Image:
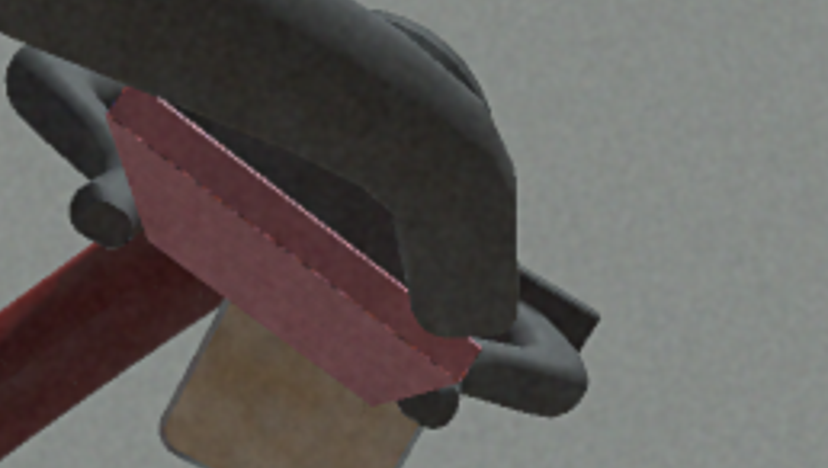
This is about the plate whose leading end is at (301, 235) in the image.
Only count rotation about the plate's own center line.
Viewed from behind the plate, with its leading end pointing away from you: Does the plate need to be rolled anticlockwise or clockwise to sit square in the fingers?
Clockwise
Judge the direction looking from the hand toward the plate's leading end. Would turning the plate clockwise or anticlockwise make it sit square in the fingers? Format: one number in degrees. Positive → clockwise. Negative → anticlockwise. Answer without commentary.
8
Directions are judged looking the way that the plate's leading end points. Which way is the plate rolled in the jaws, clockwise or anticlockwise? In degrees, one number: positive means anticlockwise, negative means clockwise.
8
